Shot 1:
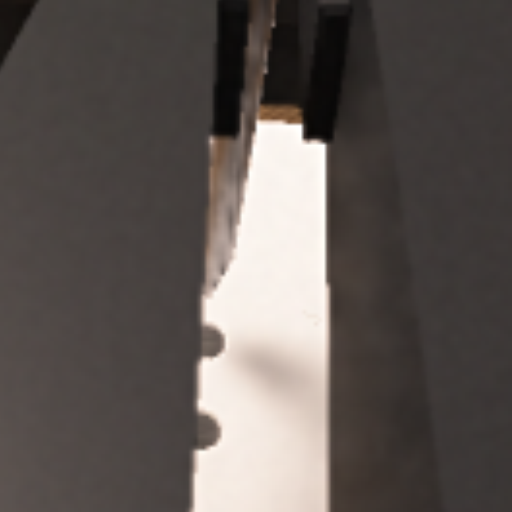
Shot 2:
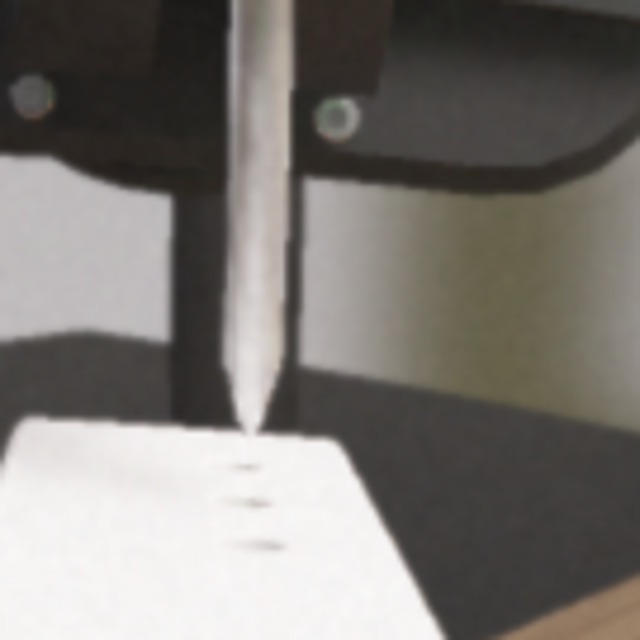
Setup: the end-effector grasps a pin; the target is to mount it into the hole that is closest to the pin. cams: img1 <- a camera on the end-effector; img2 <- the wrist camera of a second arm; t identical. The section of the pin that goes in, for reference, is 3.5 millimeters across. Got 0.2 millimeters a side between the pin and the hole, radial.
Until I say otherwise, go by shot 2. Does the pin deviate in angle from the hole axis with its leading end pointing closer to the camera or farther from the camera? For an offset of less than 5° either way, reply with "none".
farther
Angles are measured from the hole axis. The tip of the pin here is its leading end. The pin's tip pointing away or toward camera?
away
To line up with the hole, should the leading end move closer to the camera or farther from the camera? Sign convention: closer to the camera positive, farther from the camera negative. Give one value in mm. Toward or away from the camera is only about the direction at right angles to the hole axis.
-1.8
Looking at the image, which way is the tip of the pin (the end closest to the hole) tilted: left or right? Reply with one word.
right
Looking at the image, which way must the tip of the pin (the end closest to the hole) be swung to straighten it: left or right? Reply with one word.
left
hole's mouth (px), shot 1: (205, 340)
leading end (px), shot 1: (208, 297)
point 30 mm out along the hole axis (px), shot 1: (222, 121)
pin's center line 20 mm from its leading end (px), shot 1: (235, 123)
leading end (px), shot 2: (249, 437)
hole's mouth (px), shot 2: (241, 499)
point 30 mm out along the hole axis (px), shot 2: (279, 43)
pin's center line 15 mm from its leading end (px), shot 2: (257, 213)
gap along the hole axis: 4.6 mm
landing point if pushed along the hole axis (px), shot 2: (243, 506)
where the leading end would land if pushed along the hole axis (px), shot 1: (205, 325)
